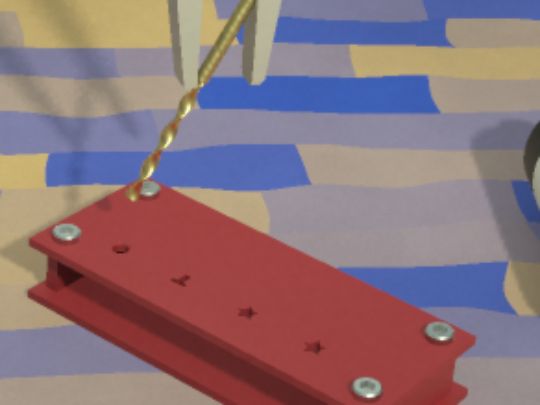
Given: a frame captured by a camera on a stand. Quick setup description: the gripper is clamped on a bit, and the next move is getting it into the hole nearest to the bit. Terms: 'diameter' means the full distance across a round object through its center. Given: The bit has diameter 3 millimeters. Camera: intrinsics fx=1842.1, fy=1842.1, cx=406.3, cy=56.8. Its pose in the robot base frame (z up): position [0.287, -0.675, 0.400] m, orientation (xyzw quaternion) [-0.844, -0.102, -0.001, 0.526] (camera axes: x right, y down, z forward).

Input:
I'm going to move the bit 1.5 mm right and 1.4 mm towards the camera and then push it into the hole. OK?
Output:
Not yet. That move goes the wrong way. Tilt the bit's rear end 27 deg left and 16 deg towards the camera, pivoting on its leading end. Move the bit 1.5 mm left and 1.4 mm towards the camera. Then push it straight in.
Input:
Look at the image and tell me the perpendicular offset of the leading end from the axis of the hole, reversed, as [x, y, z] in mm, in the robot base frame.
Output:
[-1.1, -1.7, 0.0]
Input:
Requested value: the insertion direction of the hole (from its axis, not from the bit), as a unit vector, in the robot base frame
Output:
[0.00, 0.00, -1.00]
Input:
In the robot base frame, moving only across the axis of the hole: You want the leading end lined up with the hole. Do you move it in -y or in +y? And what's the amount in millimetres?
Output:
-y, 1.7 mm
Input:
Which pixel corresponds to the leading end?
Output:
(130, 197)
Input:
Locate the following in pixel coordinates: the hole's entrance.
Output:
(120, 248)
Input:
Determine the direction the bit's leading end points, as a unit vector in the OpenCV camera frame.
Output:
[-0.52, 0.85, 0.10]
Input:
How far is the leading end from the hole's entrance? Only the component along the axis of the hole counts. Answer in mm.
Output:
11.6 mm
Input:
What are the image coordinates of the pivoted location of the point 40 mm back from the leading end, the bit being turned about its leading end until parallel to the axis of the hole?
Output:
(138, 26)
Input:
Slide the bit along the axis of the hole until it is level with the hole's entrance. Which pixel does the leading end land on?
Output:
(128, 244)
